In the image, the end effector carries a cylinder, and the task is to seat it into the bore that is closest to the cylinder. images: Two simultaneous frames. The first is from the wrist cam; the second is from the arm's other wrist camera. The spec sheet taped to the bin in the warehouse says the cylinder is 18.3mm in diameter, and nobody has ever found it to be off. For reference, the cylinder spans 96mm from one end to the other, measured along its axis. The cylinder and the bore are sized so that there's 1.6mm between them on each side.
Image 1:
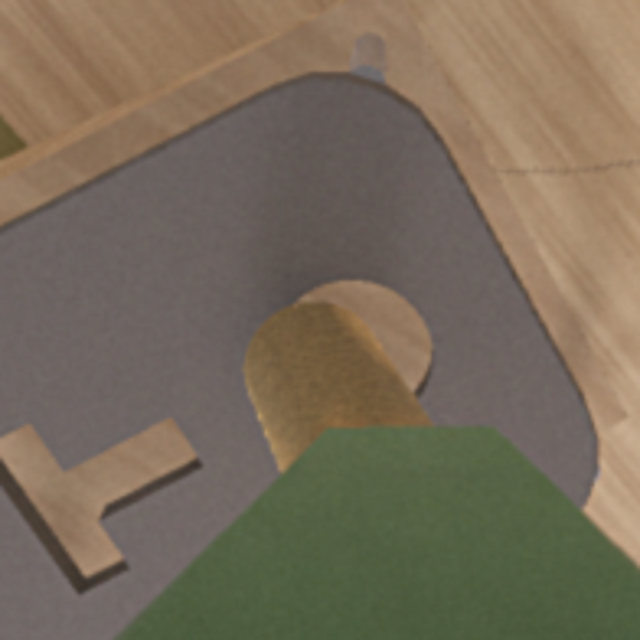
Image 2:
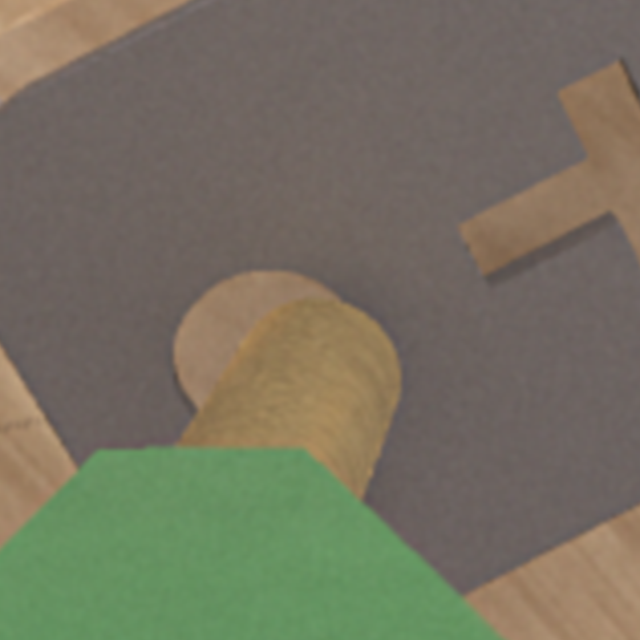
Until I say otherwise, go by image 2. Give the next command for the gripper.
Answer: Tilt the cylinder's rear end 11° to the right, pivoting on its tip. Shift the cylinder 5.1 mm to the left. Then push it straight in.
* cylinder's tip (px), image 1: (313, 367)
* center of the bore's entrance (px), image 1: (353, 356)
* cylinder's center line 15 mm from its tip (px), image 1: (332, 402)
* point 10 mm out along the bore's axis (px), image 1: (351, 378)
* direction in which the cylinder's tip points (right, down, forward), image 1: [-0.36, -0.33, 0.87]
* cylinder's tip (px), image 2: (318, 377)
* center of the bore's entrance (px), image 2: (270, 363)
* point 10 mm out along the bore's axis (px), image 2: (273, 390)
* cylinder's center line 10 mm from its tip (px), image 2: (305, 405)
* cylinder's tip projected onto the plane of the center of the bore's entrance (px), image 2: (316, 364)
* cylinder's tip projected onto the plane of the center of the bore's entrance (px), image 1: (315, 355)
